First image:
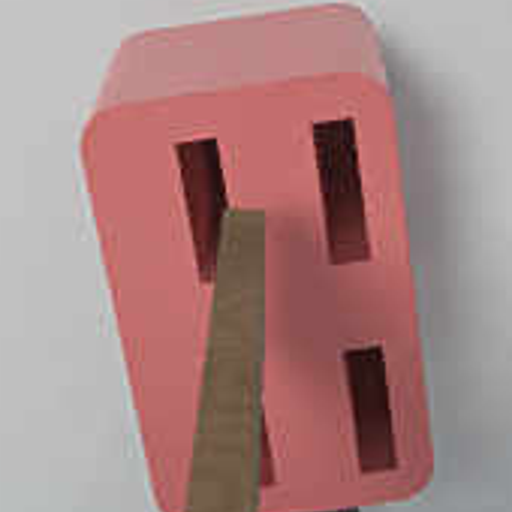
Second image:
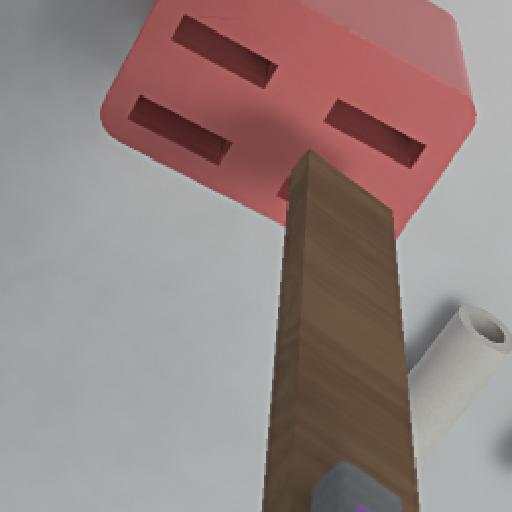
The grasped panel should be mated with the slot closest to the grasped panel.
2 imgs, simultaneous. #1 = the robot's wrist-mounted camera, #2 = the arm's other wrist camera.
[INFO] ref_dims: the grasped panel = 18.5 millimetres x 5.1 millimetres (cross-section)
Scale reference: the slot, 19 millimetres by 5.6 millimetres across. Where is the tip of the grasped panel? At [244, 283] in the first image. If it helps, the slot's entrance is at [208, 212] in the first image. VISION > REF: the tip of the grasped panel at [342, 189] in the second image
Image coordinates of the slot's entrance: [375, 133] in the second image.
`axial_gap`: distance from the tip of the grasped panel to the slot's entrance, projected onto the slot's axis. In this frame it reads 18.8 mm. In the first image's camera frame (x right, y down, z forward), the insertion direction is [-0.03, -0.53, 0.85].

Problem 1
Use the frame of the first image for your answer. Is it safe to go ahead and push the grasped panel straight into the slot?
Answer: Not yet. Roll the grasped panel 10° counterclockwise, as seen from its rear end. Move the grasped panel 5.4 mm left and 2.6 mm toward the camera. Then guide it straight in.
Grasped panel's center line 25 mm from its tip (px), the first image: [239, 351]
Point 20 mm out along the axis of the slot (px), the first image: [202, 260]
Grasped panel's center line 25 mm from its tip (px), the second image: [342, 267]
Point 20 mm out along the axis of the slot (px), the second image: [375, 182]
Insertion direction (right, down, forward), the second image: [0.00, -0.43, 0.90]
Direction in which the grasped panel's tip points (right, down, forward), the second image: [-0.02, -0.44, 0.90]
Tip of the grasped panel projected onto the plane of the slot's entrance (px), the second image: [344, 143]
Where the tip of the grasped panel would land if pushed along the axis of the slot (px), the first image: [247, 236]

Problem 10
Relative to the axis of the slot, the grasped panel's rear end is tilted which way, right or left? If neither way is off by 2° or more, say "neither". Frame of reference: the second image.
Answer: neither

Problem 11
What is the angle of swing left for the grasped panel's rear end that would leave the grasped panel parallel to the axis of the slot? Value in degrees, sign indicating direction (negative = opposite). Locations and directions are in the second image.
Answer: 1

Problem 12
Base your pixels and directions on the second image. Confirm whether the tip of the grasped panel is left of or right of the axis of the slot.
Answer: Left
